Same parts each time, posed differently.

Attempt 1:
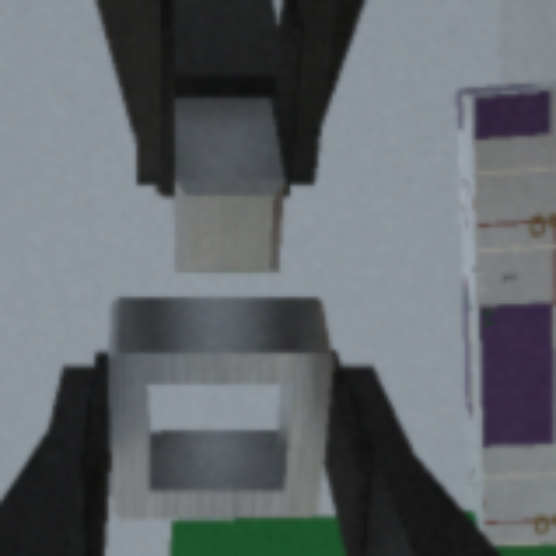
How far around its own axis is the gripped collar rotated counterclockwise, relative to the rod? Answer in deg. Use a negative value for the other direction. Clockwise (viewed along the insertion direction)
0.0
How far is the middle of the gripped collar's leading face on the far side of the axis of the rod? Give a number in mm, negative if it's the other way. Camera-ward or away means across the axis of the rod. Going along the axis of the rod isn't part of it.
3
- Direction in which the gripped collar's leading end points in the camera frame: [-0.01, -0.59, 0.81]
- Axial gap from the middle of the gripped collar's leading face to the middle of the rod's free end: 28 mm

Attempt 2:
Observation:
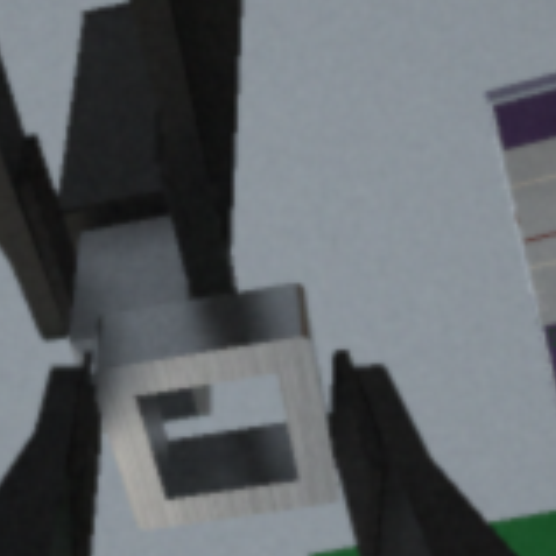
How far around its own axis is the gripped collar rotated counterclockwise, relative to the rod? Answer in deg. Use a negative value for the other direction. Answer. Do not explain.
0.1
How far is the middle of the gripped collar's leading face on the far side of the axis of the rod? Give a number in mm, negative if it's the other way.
-2
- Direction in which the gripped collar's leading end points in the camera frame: [0.02, -0.58, 0.81]
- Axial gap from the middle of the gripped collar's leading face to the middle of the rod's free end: 2 mm

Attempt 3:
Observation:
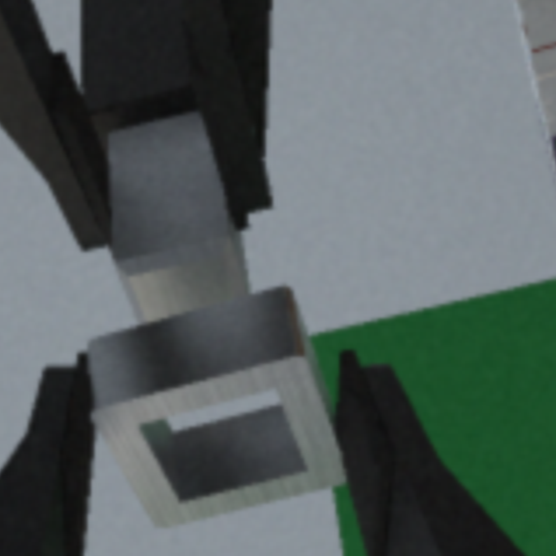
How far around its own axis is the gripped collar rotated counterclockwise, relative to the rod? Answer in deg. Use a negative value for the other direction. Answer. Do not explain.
3.2
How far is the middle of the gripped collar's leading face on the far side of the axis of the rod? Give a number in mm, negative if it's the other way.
2
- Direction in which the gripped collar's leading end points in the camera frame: [-0.08, -0.73, 0.68]
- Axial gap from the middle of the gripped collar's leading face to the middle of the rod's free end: 12 mm

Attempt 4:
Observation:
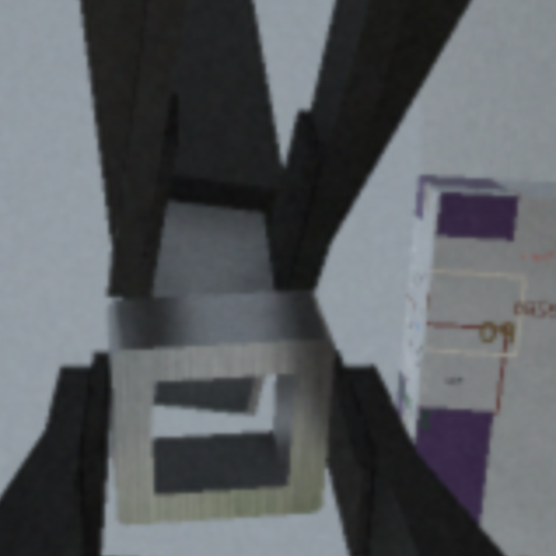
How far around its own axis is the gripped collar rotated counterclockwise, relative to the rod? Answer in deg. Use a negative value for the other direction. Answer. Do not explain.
8.4
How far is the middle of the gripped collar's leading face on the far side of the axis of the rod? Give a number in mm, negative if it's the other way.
0
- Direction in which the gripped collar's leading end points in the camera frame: [-0.10, -0.53, 0.84]
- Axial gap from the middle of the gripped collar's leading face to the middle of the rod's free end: 2 mm

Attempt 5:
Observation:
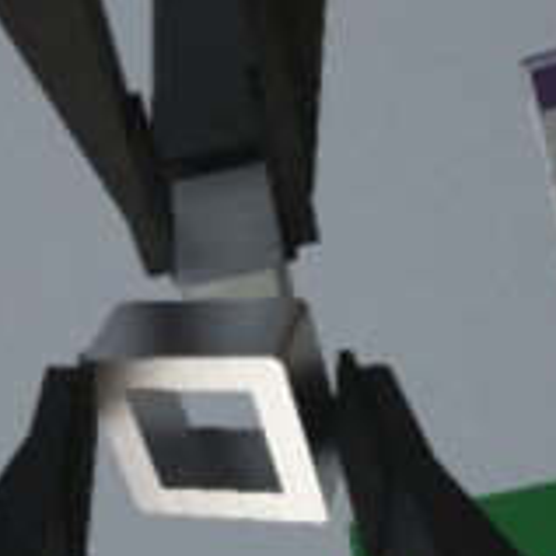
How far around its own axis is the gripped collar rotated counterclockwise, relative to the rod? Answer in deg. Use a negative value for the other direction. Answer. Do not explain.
2.4
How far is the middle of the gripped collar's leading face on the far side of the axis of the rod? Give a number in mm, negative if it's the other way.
-6
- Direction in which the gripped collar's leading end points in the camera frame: [0.34, -0.63, 0.70]
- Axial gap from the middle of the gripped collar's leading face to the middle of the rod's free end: 23 mm

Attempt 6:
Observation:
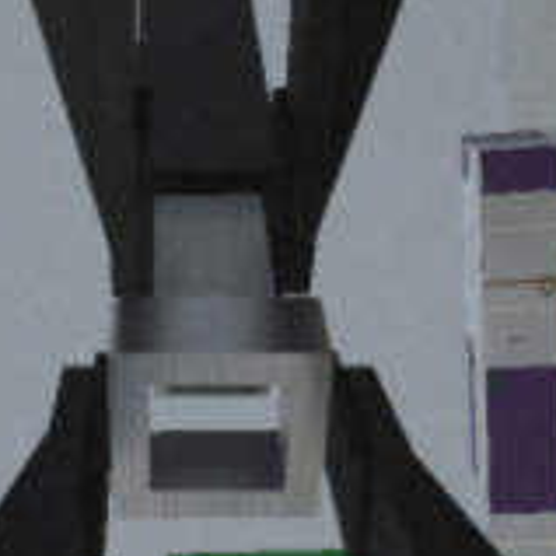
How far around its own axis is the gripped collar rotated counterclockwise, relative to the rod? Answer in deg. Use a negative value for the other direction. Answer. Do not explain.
0.0
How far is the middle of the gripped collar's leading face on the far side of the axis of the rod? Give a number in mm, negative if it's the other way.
0
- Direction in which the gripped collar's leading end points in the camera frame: [-0.01, -0.59, 0.81]
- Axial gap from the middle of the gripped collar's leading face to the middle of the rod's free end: 5 mm

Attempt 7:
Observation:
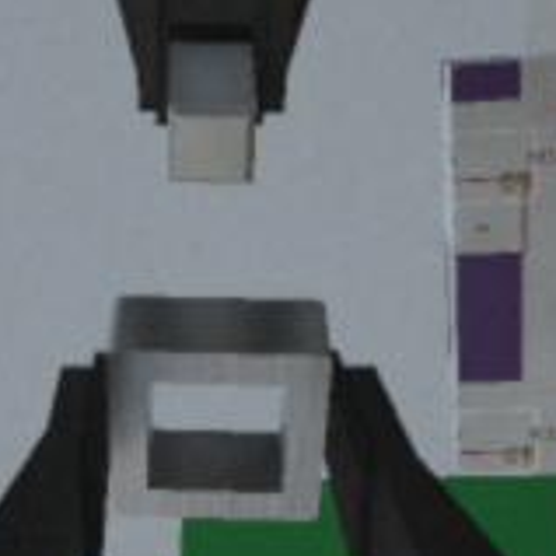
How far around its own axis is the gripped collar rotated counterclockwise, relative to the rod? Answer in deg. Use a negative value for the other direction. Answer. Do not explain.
0.0
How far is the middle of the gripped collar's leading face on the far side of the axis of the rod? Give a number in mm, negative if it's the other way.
-5
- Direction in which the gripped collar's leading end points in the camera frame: [0.04, -0.59, 0.81]
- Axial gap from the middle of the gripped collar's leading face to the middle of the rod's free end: 69 mm

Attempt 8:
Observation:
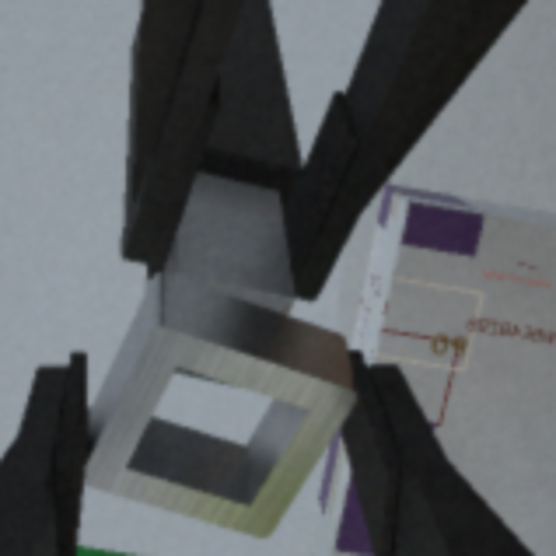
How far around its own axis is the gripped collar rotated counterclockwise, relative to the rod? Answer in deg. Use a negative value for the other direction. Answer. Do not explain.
-6.4
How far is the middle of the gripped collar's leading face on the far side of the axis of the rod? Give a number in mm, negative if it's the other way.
3
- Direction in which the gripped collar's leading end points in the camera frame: [0.00, -0.58, 0.81]
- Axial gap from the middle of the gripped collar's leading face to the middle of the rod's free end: 4 mm
